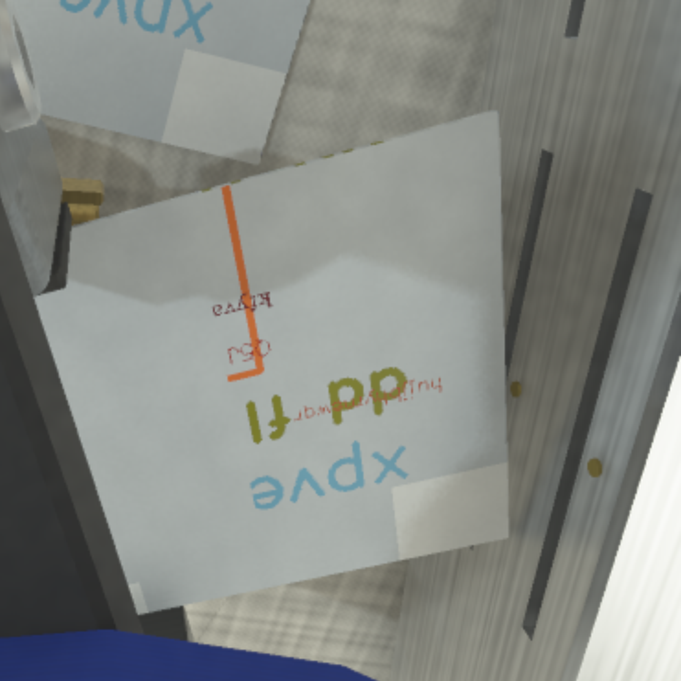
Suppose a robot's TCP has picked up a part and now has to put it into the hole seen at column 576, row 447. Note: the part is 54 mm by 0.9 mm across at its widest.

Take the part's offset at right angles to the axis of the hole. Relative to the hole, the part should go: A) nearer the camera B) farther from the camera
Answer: A

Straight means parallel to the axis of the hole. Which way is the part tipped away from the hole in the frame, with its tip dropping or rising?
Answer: rising

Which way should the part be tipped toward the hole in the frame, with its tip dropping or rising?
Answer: dropping

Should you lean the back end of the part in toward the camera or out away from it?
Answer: toward

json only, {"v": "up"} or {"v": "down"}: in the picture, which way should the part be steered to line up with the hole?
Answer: {"v": "down"}

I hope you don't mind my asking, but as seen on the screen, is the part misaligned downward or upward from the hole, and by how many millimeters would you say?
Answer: Upward, 11 mm

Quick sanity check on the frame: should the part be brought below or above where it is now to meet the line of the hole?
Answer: Below
